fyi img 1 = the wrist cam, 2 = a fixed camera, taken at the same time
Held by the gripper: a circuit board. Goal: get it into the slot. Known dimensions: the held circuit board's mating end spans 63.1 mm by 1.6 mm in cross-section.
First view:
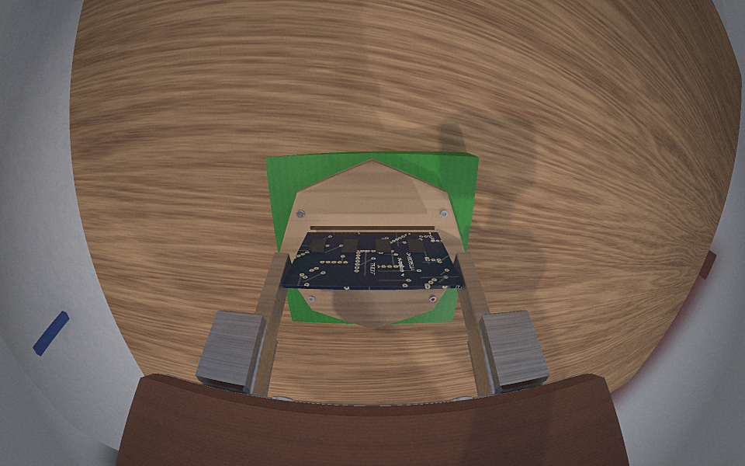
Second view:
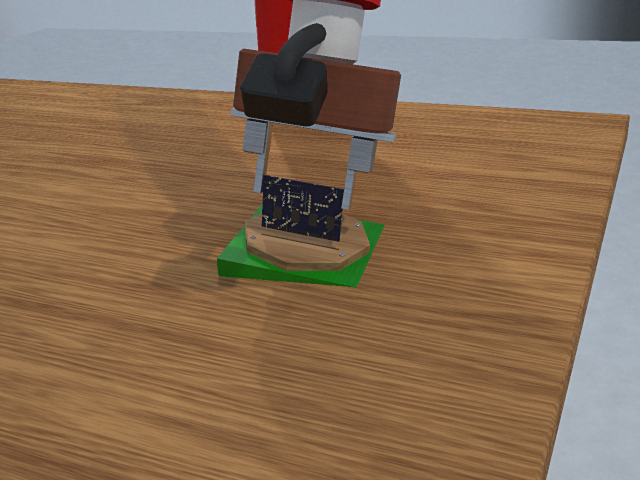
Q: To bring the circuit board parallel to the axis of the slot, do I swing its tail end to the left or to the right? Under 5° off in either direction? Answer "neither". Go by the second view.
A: neither
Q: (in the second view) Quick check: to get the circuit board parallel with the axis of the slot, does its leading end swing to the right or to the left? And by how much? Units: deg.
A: 0°
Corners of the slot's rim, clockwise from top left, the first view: (311, 225), (433, 225), (433, 229), (311, 229)
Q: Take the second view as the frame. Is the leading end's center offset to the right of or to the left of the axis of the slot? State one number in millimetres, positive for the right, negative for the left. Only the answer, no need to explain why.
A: -0.1
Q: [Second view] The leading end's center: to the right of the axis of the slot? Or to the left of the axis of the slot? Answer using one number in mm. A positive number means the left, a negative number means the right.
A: 0.1
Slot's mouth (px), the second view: (299, 241)
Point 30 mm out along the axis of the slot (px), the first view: (372, 258)
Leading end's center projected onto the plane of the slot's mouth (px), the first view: (372, 227)
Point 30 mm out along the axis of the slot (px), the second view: (302, 207)
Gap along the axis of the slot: 7.0 mm
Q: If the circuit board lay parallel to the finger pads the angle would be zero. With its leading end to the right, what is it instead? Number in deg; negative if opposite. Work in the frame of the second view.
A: 0
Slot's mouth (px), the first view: (372, 227)
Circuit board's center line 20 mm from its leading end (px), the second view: (301, 210)
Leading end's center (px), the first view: (372, 233)
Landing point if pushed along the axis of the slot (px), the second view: (299, 241)
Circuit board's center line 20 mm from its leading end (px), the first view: (372, 253)
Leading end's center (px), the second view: (300, 233)
